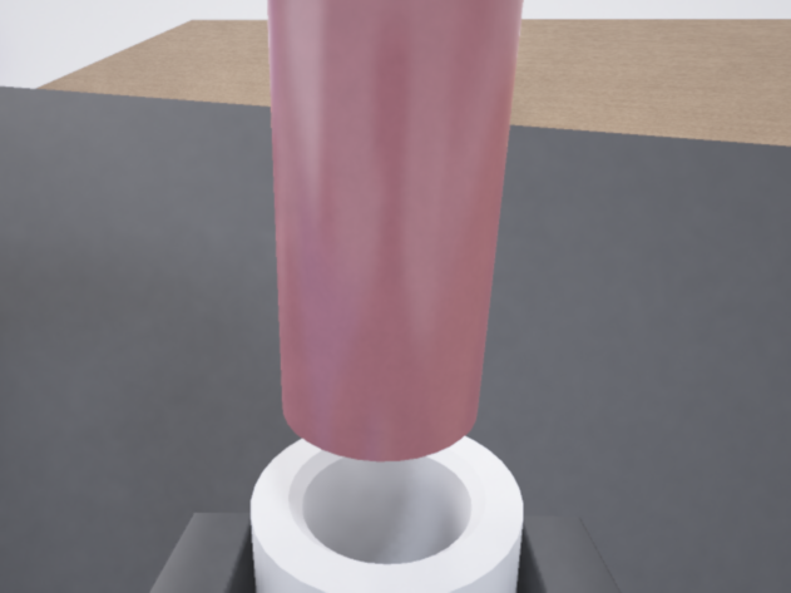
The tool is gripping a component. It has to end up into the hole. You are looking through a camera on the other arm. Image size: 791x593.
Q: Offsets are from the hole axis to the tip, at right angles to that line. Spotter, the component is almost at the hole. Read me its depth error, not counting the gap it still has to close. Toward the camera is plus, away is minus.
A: +6 mm
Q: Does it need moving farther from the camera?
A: Yes.
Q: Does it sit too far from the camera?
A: No.
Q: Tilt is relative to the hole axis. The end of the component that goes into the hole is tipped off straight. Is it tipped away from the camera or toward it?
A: away
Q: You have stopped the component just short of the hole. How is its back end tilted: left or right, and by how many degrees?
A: Right, 2°
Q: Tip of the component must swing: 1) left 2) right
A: 2
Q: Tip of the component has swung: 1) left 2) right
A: 1
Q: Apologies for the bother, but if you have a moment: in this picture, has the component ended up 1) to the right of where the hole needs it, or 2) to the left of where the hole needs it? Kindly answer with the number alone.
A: 2
